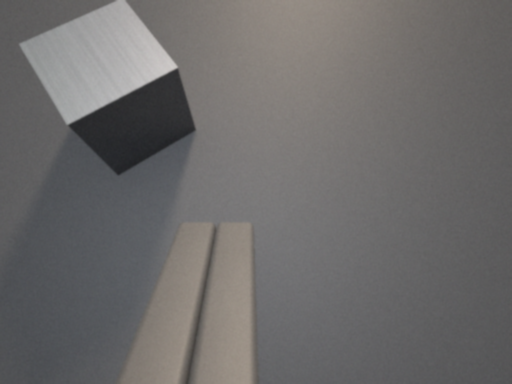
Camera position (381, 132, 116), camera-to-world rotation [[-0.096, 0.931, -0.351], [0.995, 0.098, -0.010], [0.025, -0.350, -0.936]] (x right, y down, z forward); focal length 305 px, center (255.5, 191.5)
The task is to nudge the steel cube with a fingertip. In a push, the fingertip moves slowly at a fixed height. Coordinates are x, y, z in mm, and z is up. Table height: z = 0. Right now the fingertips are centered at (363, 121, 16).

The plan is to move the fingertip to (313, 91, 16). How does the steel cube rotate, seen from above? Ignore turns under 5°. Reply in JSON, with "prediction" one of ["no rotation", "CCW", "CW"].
{"prediction": "CCW"}

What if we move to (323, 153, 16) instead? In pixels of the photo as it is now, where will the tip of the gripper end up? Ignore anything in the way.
(318, 147)
